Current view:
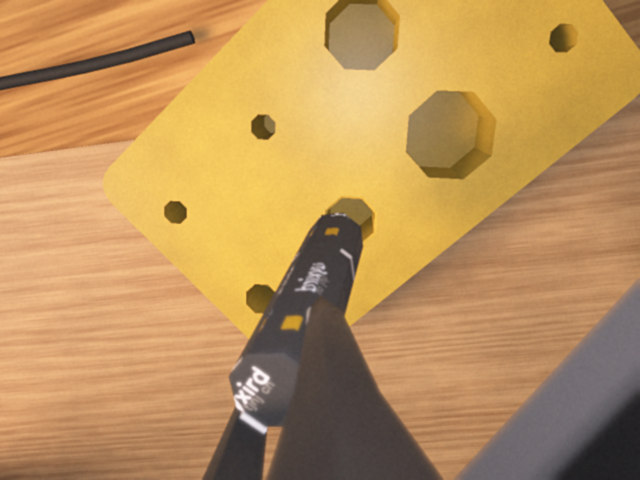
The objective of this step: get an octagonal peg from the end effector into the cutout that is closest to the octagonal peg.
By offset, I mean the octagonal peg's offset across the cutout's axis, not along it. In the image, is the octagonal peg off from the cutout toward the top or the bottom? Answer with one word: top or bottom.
top

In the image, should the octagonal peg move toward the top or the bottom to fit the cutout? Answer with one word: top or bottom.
bottom

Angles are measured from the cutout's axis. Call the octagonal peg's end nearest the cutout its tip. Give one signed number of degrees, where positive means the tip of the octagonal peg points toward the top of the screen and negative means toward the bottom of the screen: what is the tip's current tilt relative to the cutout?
6.4

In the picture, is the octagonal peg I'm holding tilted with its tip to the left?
No

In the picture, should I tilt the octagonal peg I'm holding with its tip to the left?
Yes

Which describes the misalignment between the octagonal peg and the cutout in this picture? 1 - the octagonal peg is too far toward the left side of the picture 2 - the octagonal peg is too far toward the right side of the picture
1
